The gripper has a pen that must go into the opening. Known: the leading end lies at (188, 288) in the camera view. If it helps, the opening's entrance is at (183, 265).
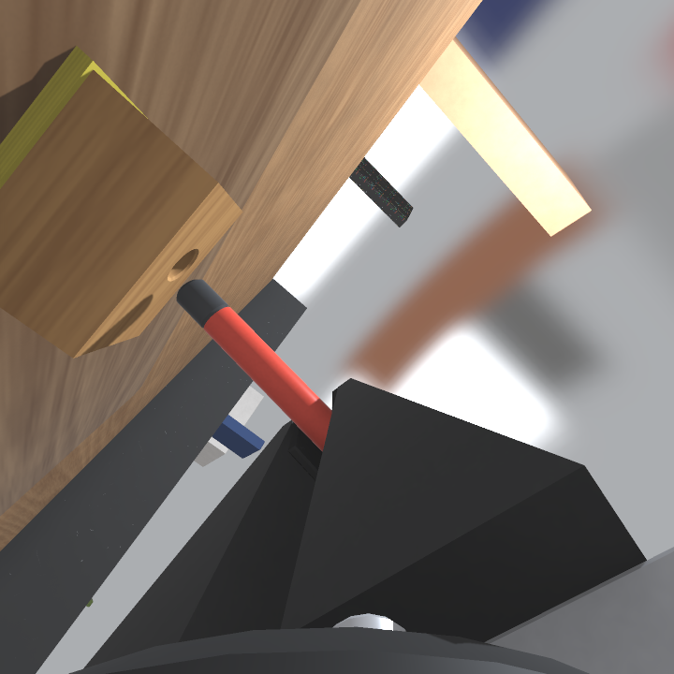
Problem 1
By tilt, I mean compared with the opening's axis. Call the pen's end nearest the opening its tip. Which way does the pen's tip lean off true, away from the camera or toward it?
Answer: Away

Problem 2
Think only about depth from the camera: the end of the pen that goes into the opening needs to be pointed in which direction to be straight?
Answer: Toward the camera

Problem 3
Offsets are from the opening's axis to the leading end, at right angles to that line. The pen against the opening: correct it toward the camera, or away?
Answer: toward the camera

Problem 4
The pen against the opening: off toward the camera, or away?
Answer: away

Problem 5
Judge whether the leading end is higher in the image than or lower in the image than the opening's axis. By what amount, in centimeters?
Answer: 0.40 cm lower

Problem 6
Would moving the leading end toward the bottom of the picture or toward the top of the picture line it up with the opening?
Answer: Up

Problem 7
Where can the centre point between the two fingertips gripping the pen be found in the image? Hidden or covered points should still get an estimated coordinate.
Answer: (334, 422)

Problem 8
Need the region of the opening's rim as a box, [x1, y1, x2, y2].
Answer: [169, 250, 197, 279]

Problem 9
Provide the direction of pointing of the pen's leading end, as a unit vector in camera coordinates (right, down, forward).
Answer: [-0.71, -0.71, 0.06]

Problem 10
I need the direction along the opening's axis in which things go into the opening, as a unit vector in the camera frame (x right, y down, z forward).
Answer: [-0.74, -0.64, -0.19]

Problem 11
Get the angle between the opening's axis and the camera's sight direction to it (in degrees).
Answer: 74.2

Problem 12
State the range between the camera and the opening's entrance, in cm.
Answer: 9.3 cm

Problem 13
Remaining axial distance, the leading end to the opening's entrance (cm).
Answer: 0.46 cm

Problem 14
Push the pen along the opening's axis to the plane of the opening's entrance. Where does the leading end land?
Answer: (174, 277)

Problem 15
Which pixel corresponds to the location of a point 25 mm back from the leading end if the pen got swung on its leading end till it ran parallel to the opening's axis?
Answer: (262, 348)
